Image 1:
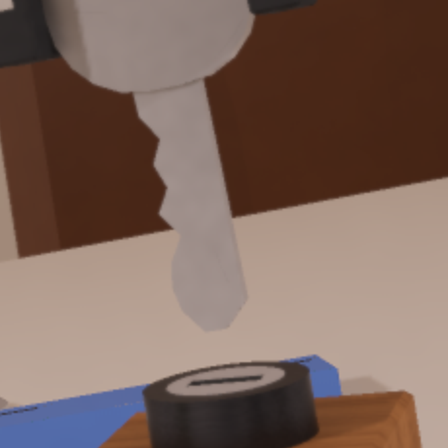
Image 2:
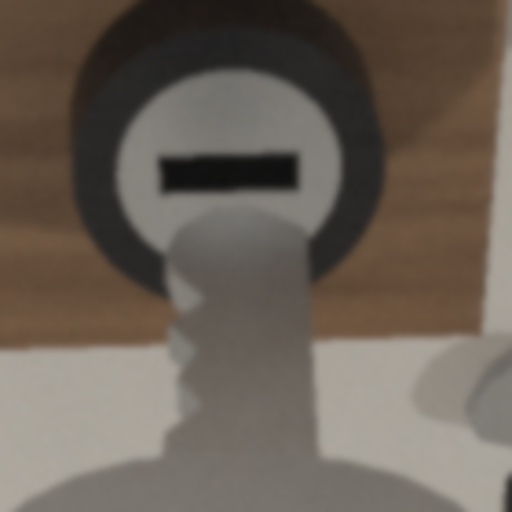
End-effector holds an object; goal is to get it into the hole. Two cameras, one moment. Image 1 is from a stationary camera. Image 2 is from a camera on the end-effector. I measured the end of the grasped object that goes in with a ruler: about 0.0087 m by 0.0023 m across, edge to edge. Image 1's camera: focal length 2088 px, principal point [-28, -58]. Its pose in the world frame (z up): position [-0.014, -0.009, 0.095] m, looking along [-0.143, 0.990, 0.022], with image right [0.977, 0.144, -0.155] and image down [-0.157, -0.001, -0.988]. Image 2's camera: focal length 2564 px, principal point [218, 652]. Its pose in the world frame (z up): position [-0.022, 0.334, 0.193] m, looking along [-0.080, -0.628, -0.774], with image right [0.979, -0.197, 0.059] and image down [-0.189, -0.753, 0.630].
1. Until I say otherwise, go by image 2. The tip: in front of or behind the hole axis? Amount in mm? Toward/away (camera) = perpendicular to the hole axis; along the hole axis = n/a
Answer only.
0 mm
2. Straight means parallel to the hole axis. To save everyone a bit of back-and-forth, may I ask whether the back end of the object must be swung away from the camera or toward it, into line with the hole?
Away
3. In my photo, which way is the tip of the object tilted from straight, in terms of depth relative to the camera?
Away from the camera
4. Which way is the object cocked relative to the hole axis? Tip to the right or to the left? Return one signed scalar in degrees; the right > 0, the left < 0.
3
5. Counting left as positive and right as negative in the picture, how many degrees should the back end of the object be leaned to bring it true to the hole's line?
-3°
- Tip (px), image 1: [217, 329]
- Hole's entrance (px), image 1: [225, 380]
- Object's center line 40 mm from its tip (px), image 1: [152, 13]
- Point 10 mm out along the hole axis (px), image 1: [212, 301]
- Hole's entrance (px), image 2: [229, 173]
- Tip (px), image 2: [236, 222]
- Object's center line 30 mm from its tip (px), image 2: [239, 474]
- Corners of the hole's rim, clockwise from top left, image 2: [157, 155], [300, 151], [299, 190], [158, 194]
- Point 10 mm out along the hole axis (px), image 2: [239, 250]
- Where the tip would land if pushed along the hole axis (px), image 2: [229, 173]
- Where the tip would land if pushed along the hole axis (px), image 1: [225, 380]
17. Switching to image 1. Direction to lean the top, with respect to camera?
Toward the camera.
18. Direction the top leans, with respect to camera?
Away from the camera.
